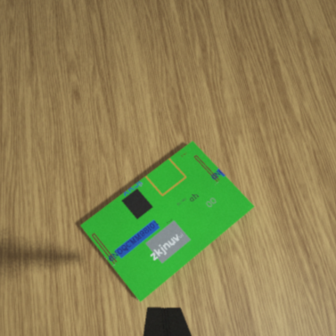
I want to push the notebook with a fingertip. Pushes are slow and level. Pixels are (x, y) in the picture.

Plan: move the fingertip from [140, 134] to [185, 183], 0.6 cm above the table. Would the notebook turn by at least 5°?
Yes
